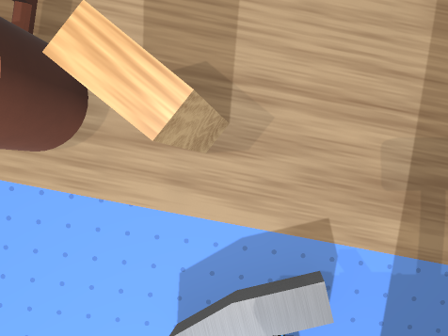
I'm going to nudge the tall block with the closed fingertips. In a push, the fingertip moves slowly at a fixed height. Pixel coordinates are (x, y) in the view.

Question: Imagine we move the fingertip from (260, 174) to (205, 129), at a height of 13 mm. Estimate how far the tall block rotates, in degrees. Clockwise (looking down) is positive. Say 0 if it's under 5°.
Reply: 0
